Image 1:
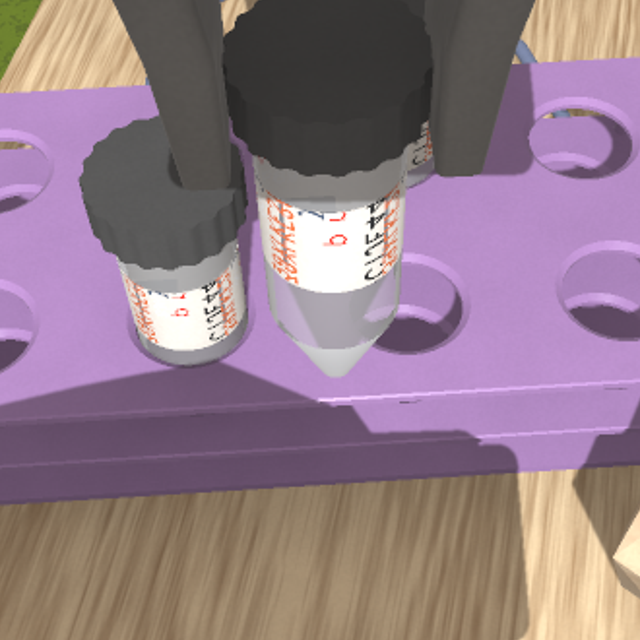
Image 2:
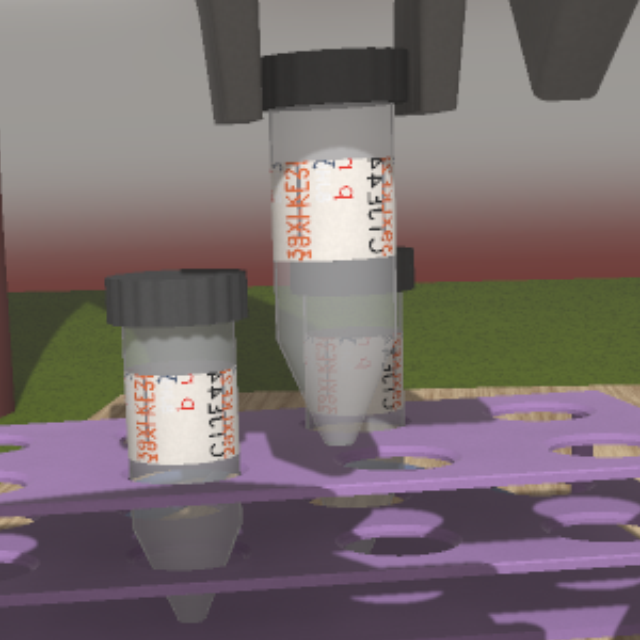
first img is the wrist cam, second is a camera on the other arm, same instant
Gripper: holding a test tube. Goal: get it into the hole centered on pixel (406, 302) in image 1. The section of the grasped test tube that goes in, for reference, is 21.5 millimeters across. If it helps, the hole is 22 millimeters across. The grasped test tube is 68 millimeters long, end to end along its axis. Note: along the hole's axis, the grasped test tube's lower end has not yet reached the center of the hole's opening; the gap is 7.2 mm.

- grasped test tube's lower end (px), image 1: (335, 365)
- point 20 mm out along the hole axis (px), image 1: (411, 231)
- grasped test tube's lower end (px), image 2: (339, 443)
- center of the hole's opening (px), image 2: (397, 457)
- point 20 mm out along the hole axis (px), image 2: (395, 355)
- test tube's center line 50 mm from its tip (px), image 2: (331, 160)
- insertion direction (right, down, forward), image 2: [0.05, 0.98, 0.21]
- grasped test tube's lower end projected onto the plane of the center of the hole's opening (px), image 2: (340, 482)
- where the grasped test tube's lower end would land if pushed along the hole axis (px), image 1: (336, 387)

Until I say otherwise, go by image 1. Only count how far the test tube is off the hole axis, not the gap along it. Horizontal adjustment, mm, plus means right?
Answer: 13 mm

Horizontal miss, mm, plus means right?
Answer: -13 mm

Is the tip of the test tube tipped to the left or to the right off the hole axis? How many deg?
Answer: 0 degrees

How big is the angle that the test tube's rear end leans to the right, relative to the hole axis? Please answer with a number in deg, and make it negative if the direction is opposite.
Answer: 0

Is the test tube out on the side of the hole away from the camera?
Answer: No

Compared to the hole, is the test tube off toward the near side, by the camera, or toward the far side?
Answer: Toward the near side, 20 mm.
